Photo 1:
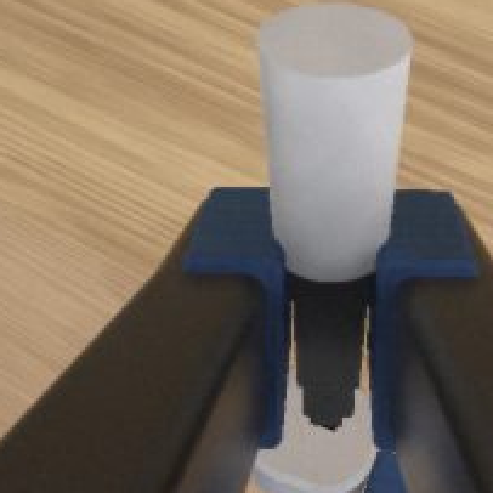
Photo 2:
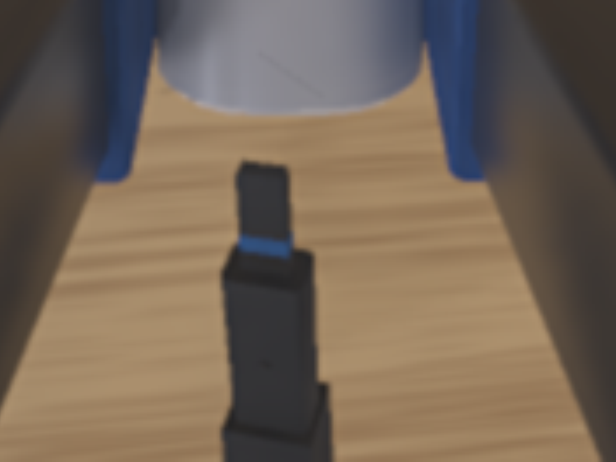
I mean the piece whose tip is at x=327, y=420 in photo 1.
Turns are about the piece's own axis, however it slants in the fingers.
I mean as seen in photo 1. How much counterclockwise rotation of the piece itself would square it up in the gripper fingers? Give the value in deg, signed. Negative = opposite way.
0
